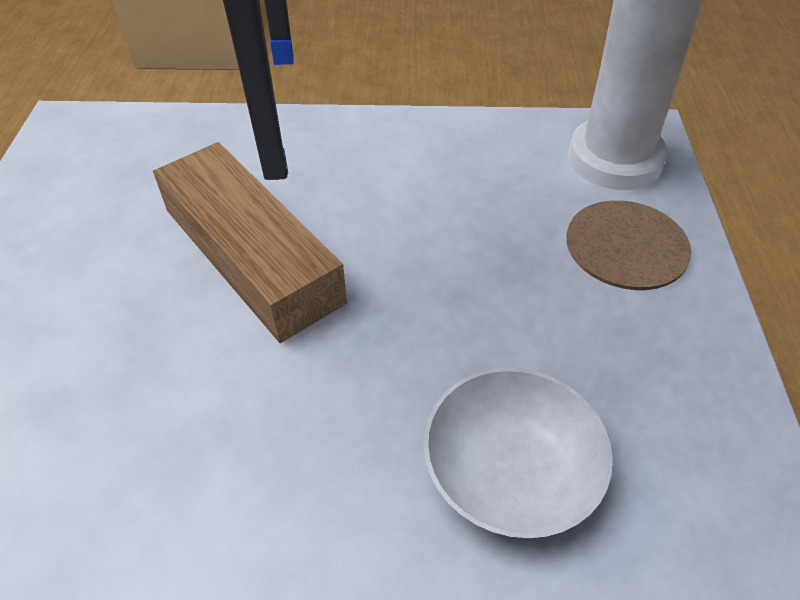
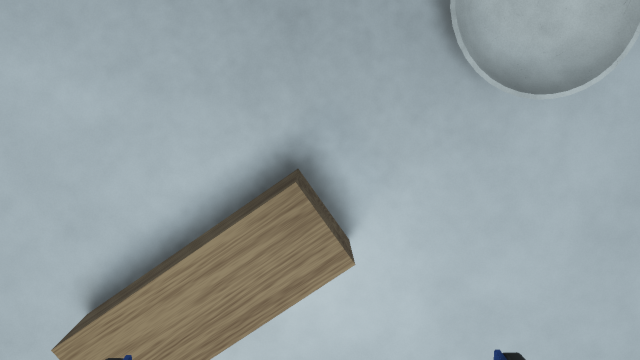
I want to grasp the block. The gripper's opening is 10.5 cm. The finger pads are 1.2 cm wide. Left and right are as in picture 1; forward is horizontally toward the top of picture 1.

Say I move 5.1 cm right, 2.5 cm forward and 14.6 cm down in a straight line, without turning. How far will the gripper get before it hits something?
All the way
